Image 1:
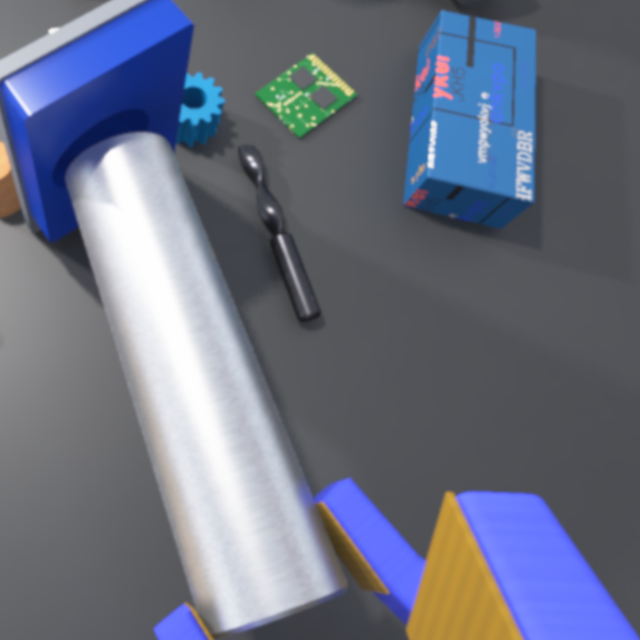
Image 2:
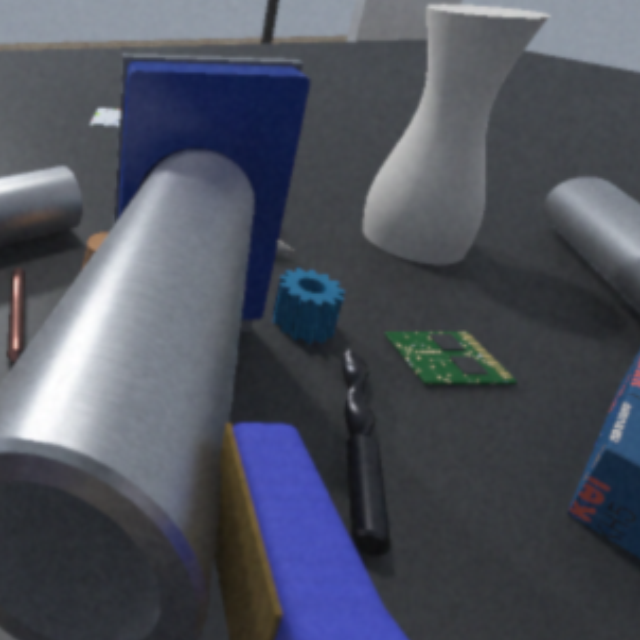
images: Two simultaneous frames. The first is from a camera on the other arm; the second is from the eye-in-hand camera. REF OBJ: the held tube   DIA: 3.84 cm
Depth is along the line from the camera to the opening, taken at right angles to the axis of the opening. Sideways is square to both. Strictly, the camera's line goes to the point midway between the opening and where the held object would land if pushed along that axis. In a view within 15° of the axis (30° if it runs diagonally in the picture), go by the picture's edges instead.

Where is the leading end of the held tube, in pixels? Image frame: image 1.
[119, 166]
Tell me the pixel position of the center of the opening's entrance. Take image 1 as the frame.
[101, 149]
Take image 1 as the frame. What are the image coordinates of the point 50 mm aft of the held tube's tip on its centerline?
[165, 296]
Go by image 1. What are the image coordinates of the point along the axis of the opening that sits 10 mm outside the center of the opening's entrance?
[117, 170]
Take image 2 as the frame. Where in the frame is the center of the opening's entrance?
[191, 199]
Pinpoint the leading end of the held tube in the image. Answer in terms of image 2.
[198, 201]
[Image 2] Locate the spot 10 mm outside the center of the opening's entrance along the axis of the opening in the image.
[195, 211]
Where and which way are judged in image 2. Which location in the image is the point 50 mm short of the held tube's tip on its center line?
[173, 262]
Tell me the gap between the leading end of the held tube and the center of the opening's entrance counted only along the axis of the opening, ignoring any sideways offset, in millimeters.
10.7 mm
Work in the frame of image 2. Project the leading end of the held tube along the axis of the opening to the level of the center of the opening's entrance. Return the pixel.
[193, 188]
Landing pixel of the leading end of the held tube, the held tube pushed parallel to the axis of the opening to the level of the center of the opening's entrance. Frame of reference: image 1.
[102, 143]
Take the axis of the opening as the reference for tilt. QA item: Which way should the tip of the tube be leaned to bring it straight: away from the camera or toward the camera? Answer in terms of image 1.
The tip should be leaned 9.6° toward the camera.
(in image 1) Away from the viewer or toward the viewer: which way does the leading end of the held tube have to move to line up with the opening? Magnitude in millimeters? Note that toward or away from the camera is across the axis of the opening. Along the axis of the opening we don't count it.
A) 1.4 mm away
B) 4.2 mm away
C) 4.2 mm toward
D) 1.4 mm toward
B
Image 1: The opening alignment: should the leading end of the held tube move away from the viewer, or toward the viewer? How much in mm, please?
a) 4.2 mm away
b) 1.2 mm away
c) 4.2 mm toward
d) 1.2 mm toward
a
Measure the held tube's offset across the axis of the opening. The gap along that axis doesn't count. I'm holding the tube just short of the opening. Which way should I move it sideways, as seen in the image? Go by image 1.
Left.
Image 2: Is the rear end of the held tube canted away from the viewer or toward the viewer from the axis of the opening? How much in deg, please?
Toward, 11.6 degrees
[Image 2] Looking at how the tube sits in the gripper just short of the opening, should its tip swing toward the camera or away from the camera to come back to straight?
Its tip should swing 11.6° toward the camera.
